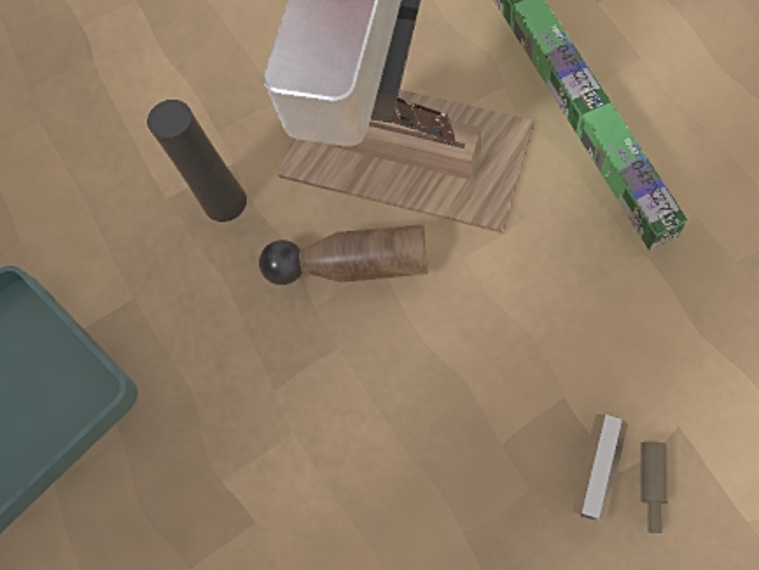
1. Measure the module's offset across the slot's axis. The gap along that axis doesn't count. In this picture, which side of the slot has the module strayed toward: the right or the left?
It has strayed toward the left.

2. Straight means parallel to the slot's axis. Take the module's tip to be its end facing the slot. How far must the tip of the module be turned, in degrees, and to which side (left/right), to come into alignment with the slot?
6 degrees, left

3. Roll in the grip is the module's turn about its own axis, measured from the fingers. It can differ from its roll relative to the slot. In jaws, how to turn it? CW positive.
-11°

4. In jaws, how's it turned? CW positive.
+11°

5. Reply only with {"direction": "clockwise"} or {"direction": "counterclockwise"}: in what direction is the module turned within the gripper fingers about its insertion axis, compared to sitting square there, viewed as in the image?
{"direction": "clockwise"}

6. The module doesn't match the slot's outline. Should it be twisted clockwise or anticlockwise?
anticlockwise

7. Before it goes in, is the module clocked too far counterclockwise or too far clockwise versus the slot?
clockwise

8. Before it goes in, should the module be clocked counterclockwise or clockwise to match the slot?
counterclockwise

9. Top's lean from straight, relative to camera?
13° toward the camera.

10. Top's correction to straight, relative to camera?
13° away from the camera.

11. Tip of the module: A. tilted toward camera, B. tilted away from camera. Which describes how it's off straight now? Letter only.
B

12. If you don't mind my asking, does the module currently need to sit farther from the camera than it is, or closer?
farther
